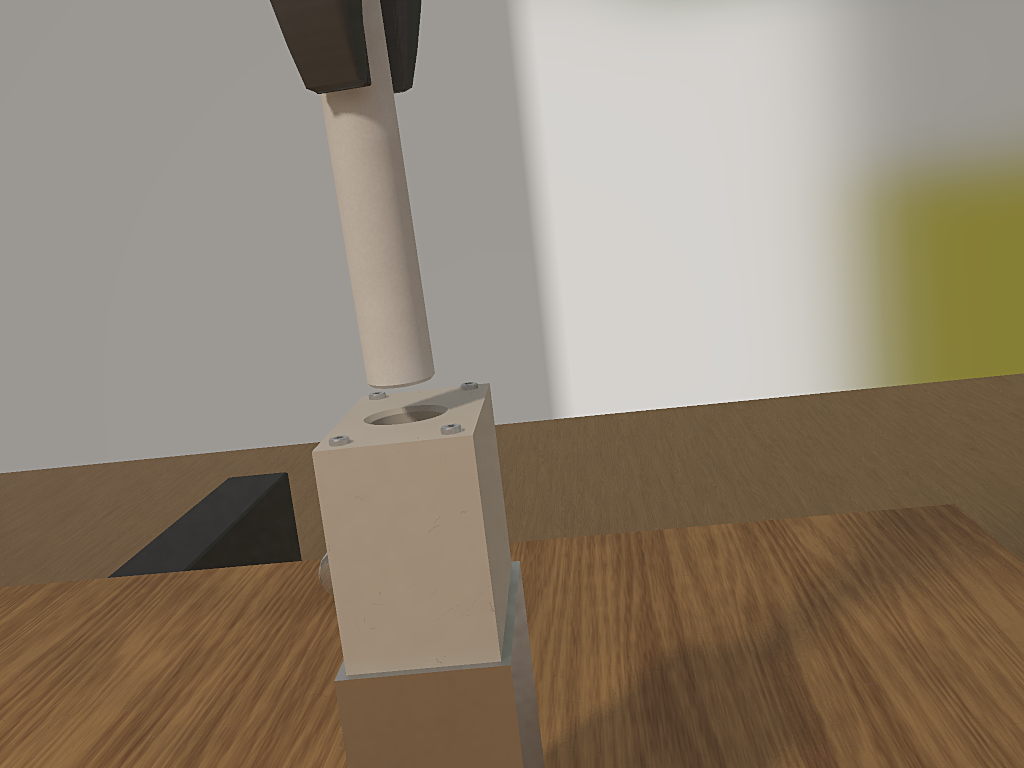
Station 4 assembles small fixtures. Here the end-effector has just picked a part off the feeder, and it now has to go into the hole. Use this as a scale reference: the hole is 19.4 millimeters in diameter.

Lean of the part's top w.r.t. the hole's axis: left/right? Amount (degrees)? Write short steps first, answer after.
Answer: Tip at (401,381)
50 mm back along its center line: (371,187)
If it were straight, that would be at (375,187)
The difference has a component of 3.6 px left
At about 4.01 px/mm, that's 3.6 / 4.01 = 0.9 mm
Its top leans asin(0.9 / 50) = 1° that way, so its tip points right
So: 1° left
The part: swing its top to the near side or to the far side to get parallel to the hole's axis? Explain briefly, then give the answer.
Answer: If it were straight, the part would be seen about 81° from end-on
It's seen about 79° from end-on
Its top leans 81 - 79 = 2° to the near side, so its tip points to the far side
So: Far side
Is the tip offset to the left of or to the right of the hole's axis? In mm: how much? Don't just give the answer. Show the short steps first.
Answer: Tip at (401,381), hole at (405,414)
Gap along the axis ≈ 9.0 mm
Pushed straight in, it lands at (406,414)
Its miss has a component of 0.4 px right
Scale that way ≈ 3.83 px/mm
Offset = 0.4 / 3.83 = 0.1 mm
So: 0.1 mm right
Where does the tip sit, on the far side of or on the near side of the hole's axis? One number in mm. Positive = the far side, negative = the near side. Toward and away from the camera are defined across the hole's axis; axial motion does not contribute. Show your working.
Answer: Tip at (401,381), hole at (405,414)
Gap along the axis ≈ 9.0 mm
Pushed straight in, it lands at (406,414)
Its miss has a component of 0.0 px to the near side
Scale that way ≈ 0.75 px/mm
Offset = 0.0 / 0.75 = 0.0 mm
So: 0.0
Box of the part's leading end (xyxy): [371, 373, 432, 388]
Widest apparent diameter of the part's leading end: 61 px
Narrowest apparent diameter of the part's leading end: 12 px
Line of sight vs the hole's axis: 79°
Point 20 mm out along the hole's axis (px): (395,339)
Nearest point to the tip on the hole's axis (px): (401,381)
